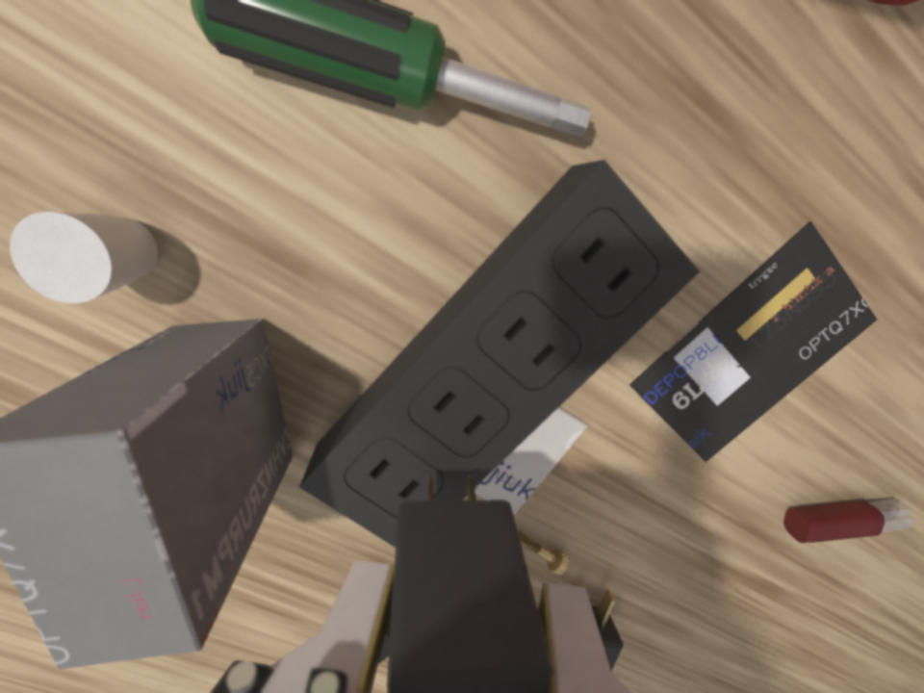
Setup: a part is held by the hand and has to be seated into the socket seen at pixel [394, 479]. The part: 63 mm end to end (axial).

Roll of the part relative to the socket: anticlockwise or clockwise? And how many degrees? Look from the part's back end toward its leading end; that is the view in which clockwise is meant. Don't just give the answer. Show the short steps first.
Across its leading end, its midline runs from (427, 482) to (471, 482)
Matched to the socket, that would run from (433, 471) to (465, 493)
So it's rolled about 40° anticlockwise
=> anticlockwise, 40 degrees
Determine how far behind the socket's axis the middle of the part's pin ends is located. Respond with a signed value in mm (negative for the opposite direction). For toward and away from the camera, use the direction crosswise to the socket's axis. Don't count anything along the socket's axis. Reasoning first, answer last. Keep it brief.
Leading end at (449, 482), socket at (394, 479)
Gap along the axis ≈ 5.9 mm
Pushed straight in, it lands at (448, 471)
Its miss has a component of 5.5 px toward the viewer
Scale that way ≈ 2.55 px/mm
Offset = 5.5 / 2.55 = 2.2 mm
=> -2.2
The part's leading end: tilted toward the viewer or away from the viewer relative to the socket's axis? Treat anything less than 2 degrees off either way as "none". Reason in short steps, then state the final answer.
Leading end at (449, 482)
50 mm back along its center line: (463, 640)
If it were straight, that would be at (466, 627)
The difference has a component of 13.8 px away from the viewer
At about 3.39 px/mm, that's 13.8 / 3.39 = 4.1 mm
Its back end leans asin(4.1 / 50) = 5° that way, so its leading end points toward the viewer
=> toward
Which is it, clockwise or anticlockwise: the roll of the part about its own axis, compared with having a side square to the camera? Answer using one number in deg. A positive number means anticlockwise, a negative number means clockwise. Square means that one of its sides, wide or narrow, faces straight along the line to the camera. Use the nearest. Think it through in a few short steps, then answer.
Across its leading end, its midline runs from (427, 482) to (471, 482)
Square to the camera, that would run from (427, 485) to (471, 480)
So it's rolled about 7° clockwise
=> -7
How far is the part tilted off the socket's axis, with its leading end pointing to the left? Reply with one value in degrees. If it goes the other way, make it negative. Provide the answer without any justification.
-1
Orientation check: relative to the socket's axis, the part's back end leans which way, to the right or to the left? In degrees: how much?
left, 1 degree
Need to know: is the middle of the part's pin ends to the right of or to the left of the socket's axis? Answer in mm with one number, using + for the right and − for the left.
+17.9
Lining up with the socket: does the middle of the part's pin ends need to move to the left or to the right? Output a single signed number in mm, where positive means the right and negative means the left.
-17.9
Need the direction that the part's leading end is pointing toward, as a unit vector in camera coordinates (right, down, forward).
[-0.09, -0.40, 0.91]
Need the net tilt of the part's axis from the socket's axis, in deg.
5 degrees
